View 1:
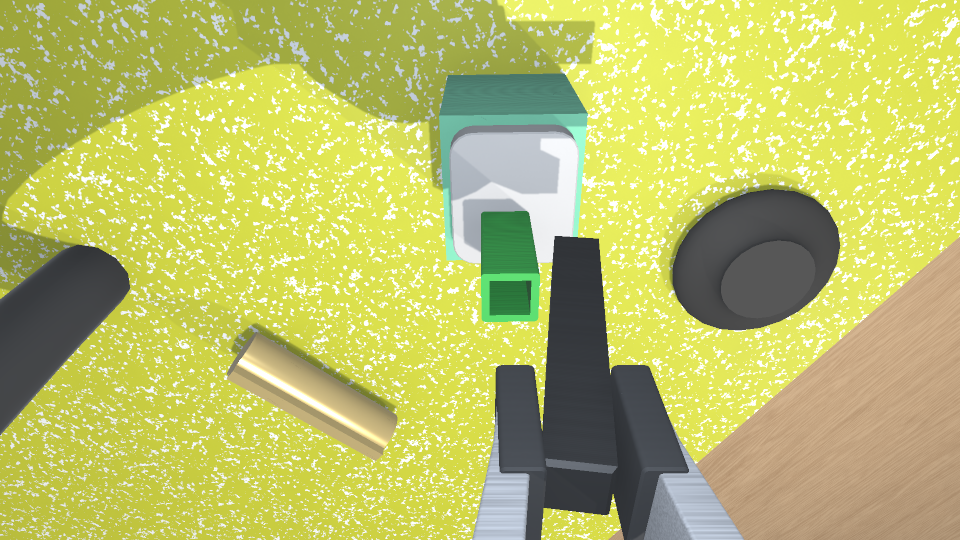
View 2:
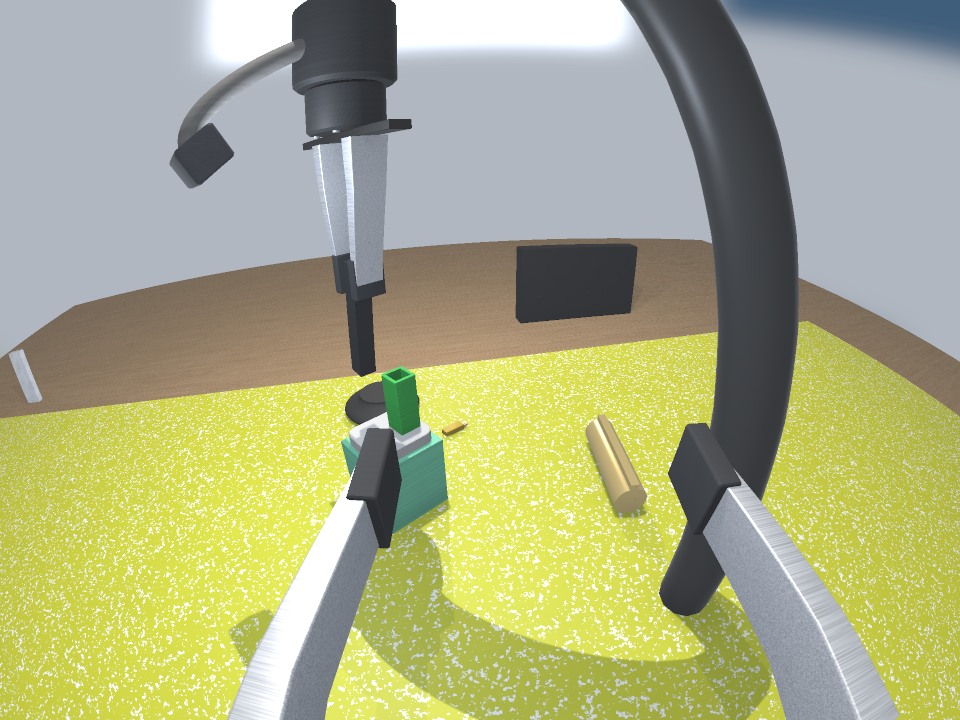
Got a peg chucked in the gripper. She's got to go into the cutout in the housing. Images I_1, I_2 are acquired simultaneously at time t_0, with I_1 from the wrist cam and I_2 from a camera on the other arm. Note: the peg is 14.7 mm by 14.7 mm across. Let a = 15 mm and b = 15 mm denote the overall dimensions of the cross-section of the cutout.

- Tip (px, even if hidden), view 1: (574, 254)
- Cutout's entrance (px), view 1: (510, 298)
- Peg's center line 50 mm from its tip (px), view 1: (575, 346)
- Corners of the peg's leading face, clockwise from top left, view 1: (557, 237), (595, 239), (591, 271), (554, 269)
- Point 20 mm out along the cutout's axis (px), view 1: (512, 331)
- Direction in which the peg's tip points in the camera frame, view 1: [0.14, -0.51, 0.85]
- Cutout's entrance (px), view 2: (398, 374)
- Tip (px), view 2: (364, 371)
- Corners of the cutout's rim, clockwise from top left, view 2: (385, 374), (400, 368), (410, 374), (395, 381)
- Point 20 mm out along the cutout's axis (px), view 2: (395, 352)
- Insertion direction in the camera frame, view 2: [0.02, 0.89, 0.46]
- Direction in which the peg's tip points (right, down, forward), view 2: [-0.08, 0.84, 0.54]
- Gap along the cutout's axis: 2.7 mm
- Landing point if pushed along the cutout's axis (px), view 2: (364, 373)
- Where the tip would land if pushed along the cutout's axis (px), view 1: (573, 250)

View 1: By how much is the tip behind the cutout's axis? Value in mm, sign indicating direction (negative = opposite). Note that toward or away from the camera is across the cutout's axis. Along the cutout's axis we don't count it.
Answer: -15.1

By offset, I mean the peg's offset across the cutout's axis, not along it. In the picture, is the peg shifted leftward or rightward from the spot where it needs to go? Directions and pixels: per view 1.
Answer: It's shifted rightward.

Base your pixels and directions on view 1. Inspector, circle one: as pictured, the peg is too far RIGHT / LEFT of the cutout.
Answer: Right

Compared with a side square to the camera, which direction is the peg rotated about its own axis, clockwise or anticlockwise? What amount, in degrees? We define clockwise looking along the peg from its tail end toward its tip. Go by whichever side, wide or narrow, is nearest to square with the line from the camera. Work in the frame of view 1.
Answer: Clockwise, 5°

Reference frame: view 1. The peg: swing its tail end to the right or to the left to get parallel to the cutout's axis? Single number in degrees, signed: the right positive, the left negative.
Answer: +8

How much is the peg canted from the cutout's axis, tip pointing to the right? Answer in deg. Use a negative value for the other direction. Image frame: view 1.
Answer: +8
